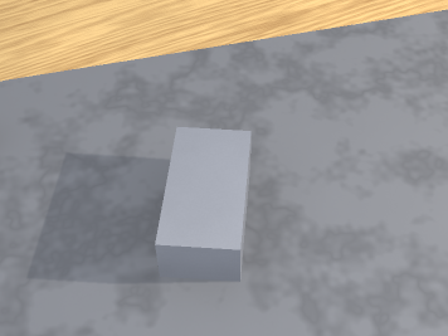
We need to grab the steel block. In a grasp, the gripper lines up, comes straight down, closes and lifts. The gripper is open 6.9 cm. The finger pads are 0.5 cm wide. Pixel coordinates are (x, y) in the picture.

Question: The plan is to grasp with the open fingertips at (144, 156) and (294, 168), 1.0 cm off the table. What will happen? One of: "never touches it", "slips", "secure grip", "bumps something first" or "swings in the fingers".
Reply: secure grip
